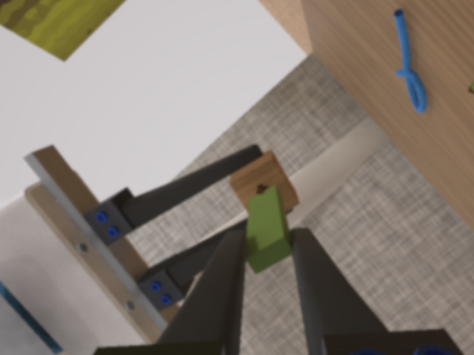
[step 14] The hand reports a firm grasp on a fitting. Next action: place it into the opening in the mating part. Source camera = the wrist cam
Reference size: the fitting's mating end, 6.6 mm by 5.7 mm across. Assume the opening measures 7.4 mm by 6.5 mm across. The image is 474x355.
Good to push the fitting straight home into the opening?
Yes. It's lined up and straight, so push it straight in.
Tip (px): [265, 194]
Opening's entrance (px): [264, 193]
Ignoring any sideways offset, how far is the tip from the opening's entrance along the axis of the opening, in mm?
Can't tell exactly when looking along the axis: probably 0 to 12 mm. A side view would settle it.
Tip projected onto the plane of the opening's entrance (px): [265, 193]
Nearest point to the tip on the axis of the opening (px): [264, 194]
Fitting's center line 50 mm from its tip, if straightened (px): [268, 239]
